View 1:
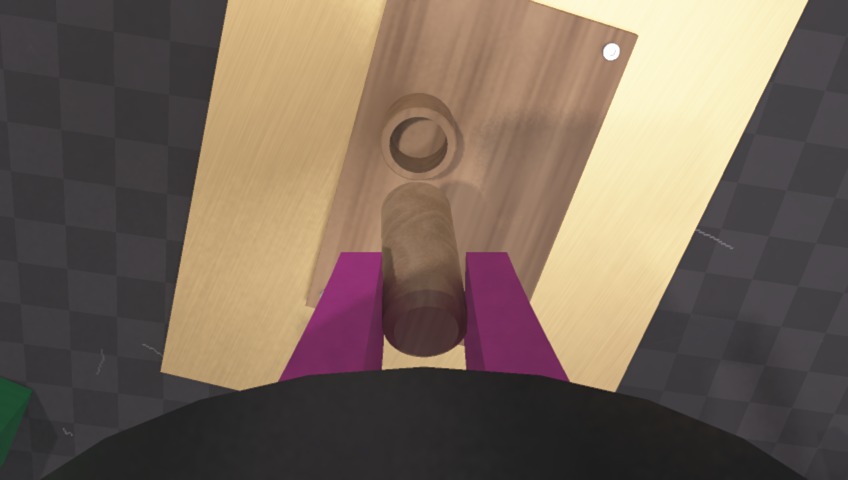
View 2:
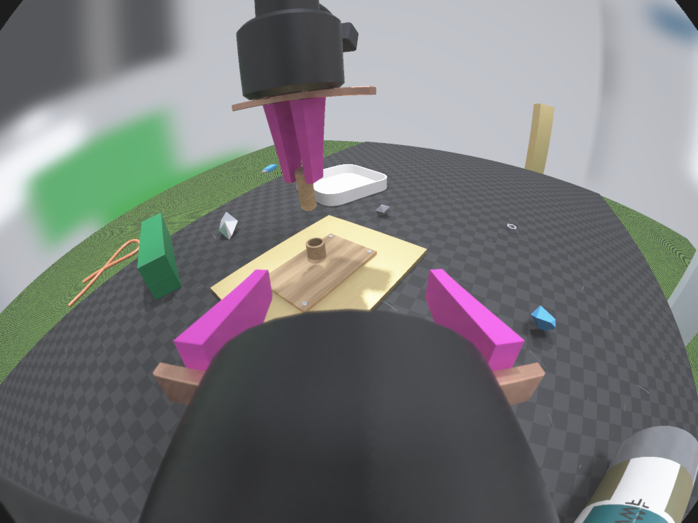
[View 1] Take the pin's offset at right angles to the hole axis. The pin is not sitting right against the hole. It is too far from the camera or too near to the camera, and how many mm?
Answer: Too far from the camera, by 1.0 mm.
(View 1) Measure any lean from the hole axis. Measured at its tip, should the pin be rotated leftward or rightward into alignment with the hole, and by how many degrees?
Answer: Rightward, 3°
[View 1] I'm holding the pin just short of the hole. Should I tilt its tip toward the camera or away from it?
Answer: Away from the camera.
